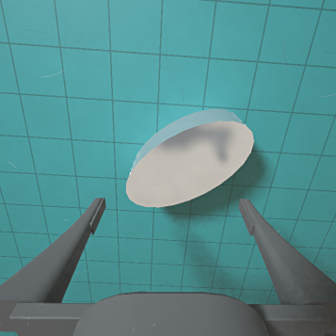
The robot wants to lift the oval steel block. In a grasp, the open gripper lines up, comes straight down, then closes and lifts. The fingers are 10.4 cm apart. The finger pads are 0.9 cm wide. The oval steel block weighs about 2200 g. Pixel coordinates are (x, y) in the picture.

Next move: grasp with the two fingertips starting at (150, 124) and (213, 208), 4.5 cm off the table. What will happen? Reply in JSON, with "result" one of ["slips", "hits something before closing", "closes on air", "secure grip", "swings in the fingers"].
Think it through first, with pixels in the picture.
Way in: clear.
Between the pads: nothing. They close 0.4 cm short of it.
Answer: {"result": "closes on air"}
